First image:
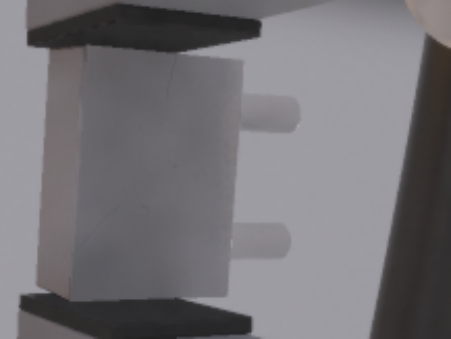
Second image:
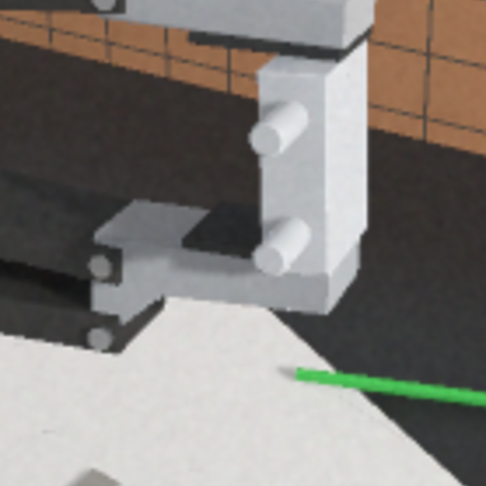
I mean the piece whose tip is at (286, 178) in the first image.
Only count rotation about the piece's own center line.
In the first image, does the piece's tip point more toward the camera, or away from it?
Away
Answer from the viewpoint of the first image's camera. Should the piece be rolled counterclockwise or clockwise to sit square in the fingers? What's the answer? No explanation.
Counterclockwise
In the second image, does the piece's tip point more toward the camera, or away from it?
Toward
